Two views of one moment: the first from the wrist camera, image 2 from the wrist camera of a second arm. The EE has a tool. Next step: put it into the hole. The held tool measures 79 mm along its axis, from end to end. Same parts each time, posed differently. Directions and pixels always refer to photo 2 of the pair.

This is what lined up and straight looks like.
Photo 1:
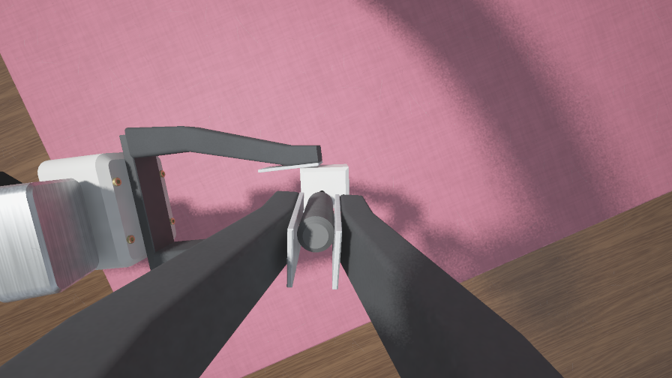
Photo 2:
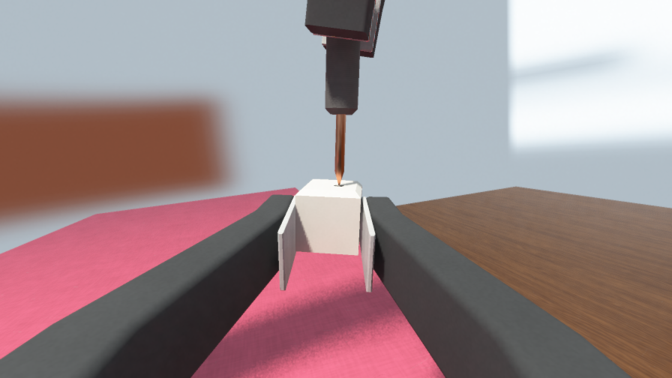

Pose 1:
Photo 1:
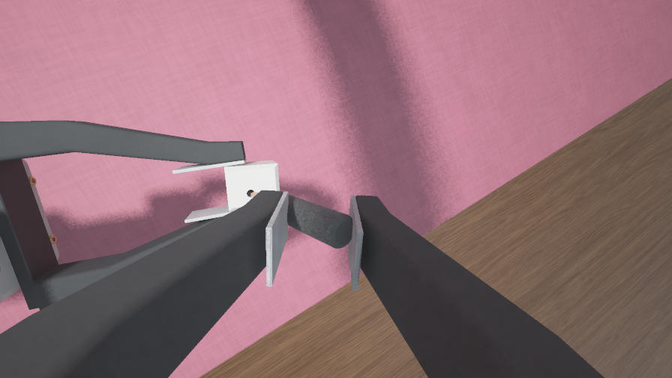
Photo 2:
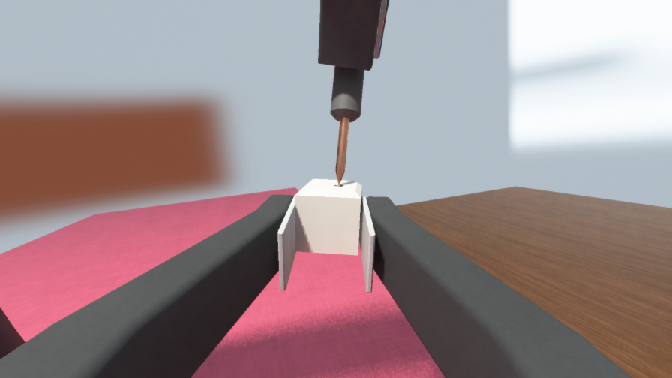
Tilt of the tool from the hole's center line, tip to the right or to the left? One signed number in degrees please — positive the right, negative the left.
-3
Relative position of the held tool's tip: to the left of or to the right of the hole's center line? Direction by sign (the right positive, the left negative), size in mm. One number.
-0.1
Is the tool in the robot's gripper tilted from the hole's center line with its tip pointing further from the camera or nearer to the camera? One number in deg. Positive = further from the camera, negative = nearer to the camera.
-19

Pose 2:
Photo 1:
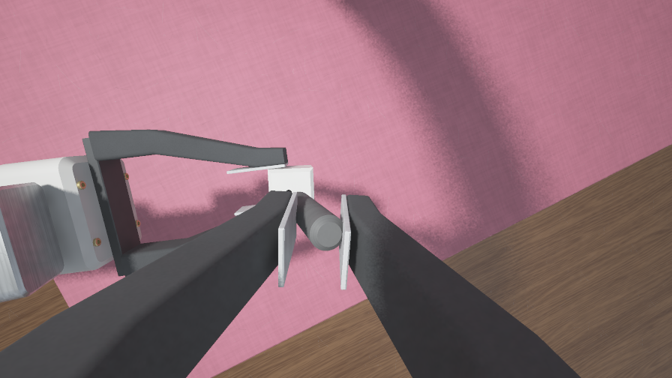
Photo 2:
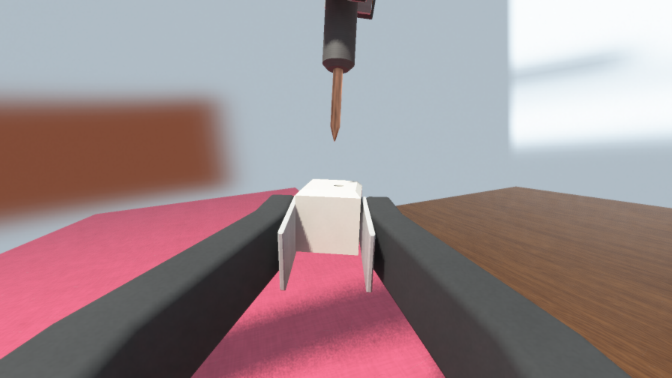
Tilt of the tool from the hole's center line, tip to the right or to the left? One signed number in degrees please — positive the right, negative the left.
-1
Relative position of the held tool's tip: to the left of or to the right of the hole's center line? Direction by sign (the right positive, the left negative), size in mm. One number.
-2.2
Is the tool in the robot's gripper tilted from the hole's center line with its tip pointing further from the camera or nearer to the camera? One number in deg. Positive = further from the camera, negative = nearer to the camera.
-10

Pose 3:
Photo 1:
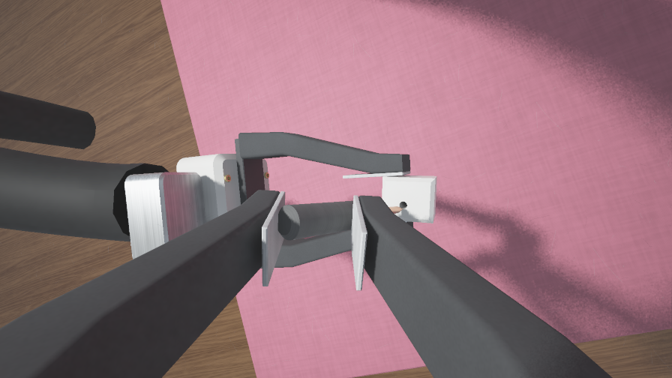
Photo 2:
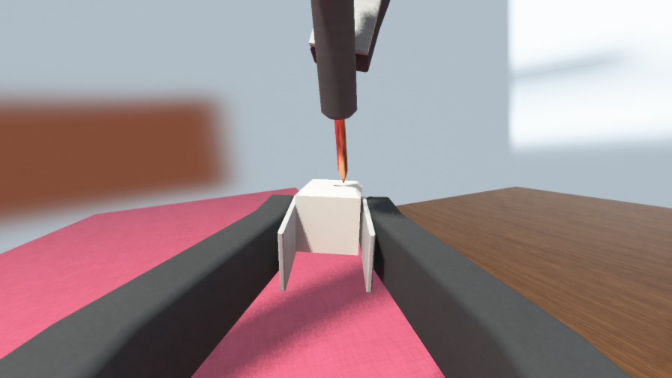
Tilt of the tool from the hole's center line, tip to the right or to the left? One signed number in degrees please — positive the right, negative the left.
5
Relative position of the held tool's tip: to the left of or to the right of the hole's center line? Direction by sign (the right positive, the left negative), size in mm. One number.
1.8
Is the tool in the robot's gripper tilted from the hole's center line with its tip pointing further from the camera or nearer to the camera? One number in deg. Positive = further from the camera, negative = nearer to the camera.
22

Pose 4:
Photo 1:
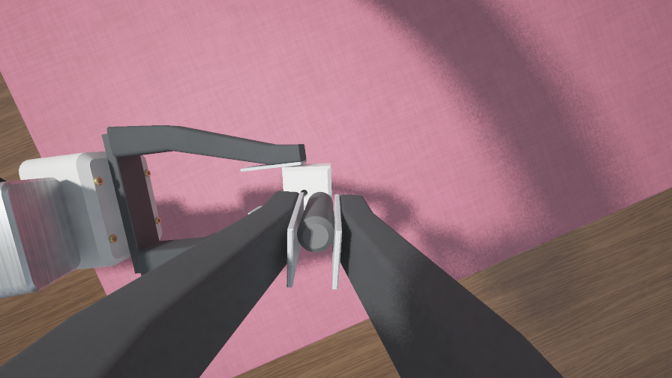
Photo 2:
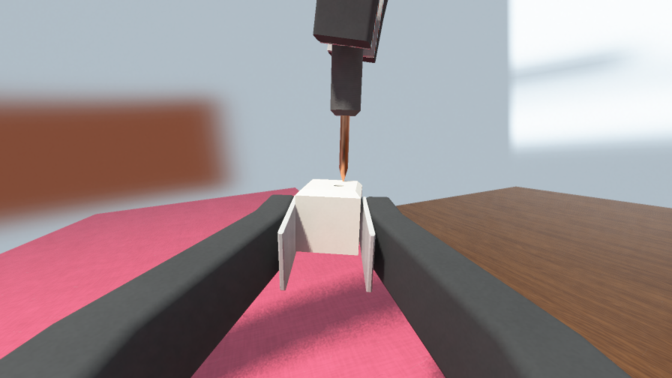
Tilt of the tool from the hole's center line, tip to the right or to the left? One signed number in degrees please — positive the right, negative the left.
0
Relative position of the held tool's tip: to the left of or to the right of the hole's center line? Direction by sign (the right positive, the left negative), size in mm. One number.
1.6
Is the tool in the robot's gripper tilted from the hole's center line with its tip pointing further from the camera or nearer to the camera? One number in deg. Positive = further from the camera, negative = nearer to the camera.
0

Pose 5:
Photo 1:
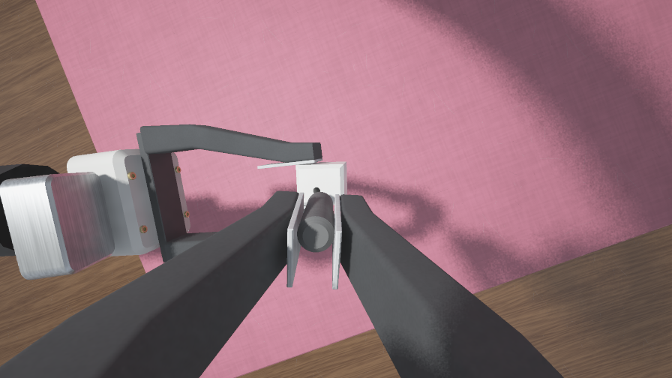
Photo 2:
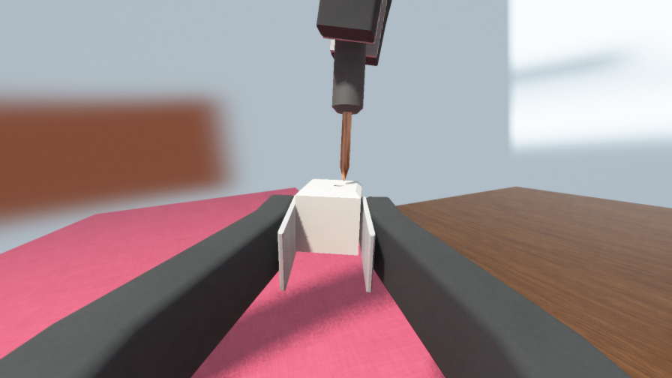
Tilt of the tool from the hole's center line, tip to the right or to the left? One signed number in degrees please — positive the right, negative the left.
-1
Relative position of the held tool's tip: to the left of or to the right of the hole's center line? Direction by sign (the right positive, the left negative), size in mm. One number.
1.9
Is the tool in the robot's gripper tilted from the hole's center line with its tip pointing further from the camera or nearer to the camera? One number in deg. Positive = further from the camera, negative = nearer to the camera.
-7
